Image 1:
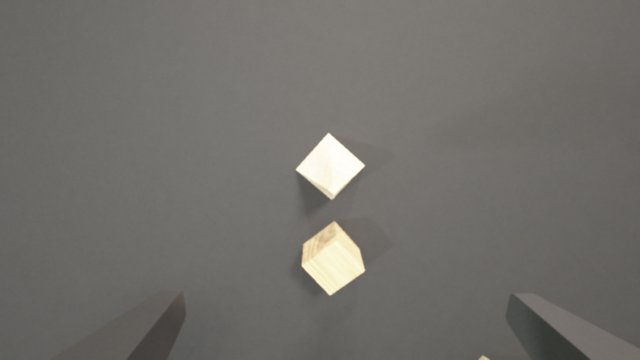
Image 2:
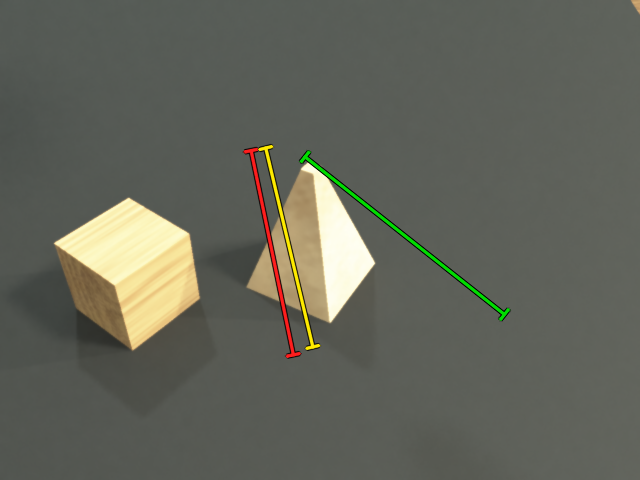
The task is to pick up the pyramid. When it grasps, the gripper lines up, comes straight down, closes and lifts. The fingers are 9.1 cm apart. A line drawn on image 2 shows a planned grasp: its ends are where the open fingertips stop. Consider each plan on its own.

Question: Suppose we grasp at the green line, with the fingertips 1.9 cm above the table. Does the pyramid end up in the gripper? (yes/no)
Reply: no

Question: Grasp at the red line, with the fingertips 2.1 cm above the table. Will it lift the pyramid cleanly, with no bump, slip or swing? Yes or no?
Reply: No
